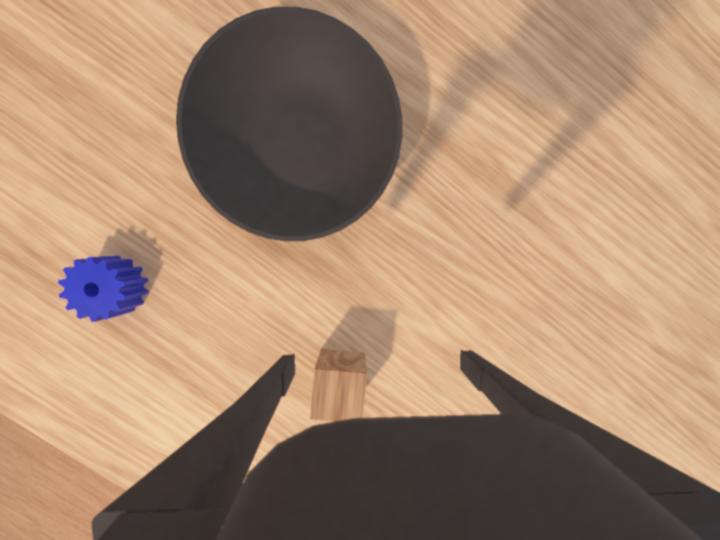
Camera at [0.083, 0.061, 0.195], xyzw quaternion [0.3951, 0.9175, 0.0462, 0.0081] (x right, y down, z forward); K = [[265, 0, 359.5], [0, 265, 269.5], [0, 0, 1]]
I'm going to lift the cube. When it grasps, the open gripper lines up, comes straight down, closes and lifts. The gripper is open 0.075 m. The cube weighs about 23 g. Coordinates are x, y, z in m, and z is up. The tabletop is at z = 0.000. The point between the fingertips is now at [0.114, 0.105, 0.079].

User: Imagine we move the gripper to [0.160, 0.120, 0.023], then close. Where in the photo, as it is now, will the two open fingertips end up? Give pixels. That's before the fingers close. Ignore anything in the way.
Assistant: [285, 389] and [395, 386]

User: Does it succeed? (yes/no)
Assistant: yes

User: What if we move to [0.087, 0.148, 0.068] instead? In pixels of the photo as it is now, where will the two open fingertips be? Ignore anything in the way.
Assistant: [401, 371] and [549, 368]

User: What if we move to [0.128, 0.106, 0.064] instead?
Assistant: [284, 371] and [431, 367]

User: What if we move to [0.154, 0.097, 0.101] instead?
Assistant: [195, 452] and [395, 446]

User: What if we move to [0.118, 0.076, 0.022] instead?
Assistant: [278, 300] and [391, 298]
